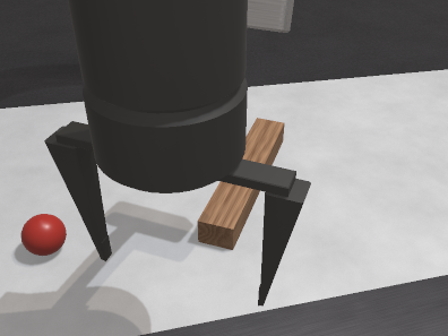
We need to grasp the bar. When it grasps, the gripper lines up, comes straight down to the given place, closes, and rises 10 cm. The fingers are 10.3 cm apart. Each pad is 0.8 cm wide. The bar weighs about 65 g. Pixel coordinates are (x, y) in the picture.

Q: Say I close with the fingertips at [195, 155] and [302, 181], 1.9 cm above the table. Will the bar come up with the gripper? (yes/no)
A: yes
